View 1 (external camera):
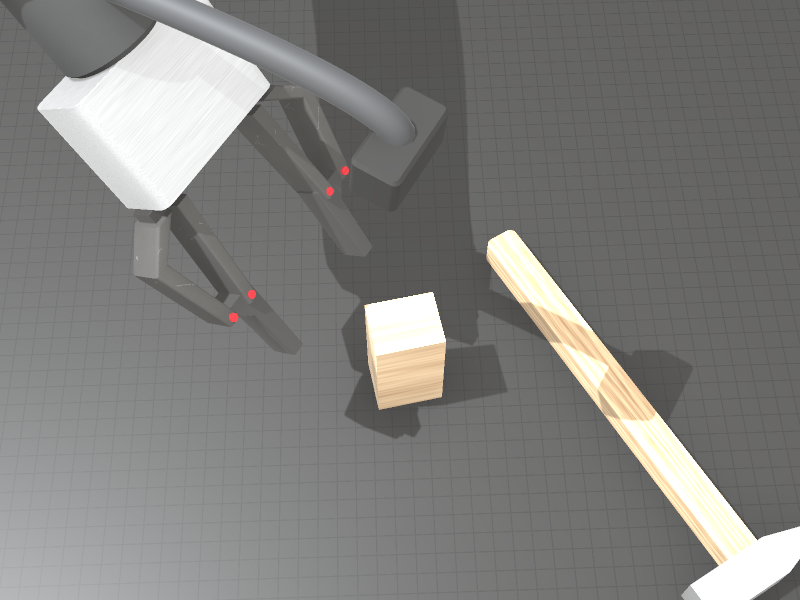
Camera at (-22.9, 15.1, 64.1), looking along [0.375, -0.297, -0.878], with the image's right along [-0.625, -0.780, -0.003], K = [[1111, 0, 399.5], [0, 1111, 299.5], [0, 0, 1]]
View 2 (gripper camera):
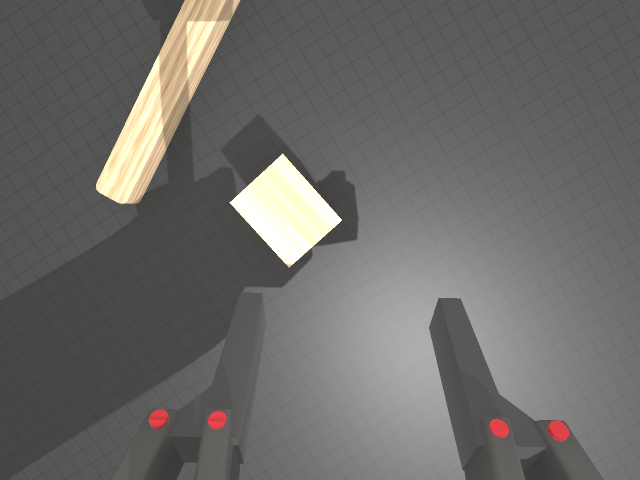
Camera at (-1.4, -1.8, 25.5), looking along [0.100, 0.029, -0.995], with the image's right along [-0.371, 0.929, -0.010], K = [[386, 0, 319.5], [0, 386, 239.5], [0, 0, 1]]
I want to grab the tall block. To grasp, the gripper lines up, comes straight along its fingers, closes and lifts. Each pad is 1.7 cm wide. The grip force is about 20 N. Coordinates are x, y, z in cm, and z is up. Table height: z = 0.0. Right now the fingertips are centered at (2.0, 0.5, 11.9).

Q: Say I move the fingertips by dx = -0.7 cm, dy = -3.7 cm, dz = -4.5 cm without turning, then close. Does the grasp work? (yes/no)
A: no
